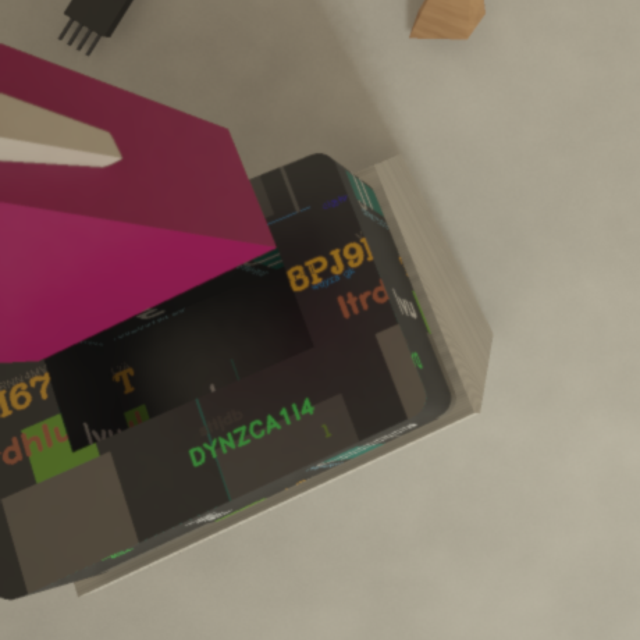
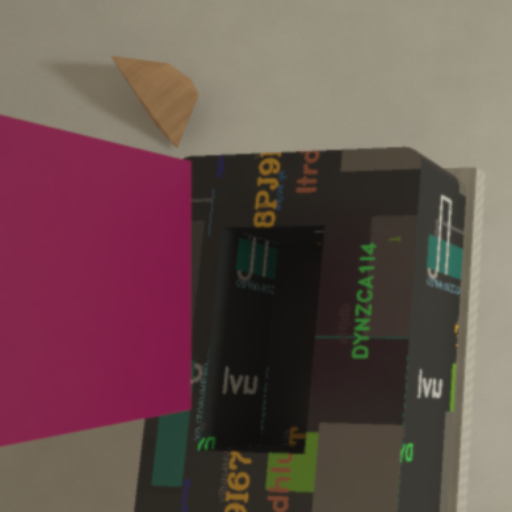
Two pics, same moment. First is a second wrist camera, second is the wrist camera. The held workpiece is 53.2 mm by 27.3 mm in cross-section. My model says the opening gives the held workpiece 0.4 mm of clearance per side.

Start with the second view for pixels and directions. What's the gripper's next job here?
Tilt the held workpiece's back end 7° up in the image and 4° away from the camera, pivoting on its leading end. Move the held workpiece 7.4 mm down in the image and 16.7 mm towards the camera. Then guide it straight in.
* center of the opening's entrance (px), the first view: (176, 341)
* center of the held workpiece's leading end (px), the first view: (135, 243)
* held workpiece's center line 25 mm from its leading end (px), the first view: (17, 228)
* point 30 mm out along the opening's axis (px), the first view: (72, 327)
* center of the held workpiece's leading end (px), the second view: (134, 285)
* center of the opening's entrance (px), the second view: (261, 337)
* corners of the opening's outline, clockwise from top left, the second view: (221, 227), (324, 225), (304, 454), (198, 450)
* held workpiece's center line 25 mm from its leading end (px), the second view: (15, 282)
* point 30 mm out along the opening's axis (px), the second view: (150, 324)
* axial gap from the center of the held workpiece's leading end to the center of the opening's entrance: 20.0 mm
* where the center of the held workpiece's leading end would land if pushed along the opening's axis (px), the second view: (208, 298)
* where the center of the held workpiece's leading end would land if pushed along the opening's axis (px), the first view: (196, 262)
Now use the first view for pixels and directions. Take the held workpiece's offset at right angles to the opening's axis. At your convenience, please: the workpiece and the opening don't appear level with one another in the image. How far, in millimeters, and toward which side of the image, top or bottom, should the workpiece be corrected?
Toward the bottom, 18.2 mm
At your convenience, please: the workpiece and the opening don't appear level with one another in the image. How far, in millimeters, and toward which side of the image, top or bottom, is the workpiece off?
Toward the top, 18.2 mm
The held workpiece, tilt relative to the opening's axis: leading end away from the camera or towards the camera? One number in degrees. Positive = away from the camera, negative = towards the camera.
-4
